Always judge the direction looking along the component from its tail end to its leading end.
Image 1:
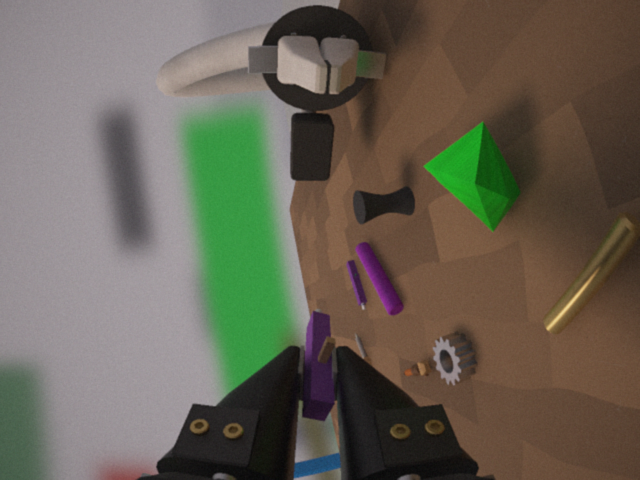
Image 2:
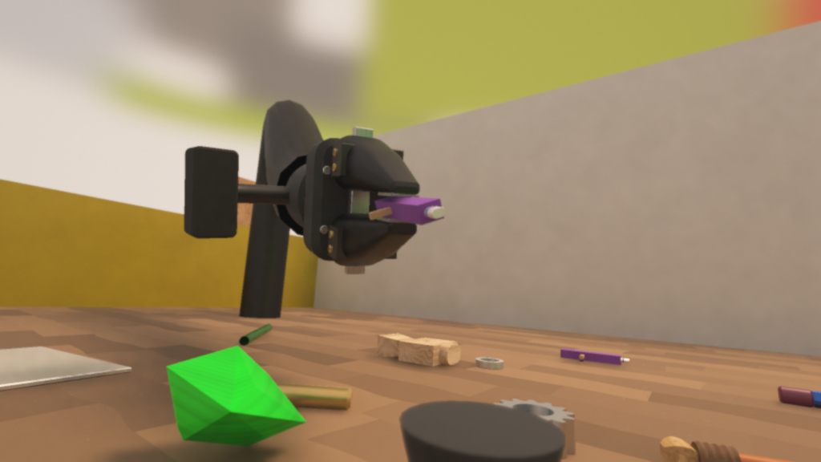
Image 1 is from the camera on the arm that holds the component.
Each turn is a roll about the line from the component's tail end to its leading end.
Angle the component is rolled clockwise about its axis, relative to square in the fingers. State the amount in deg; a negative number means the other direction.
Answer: 18
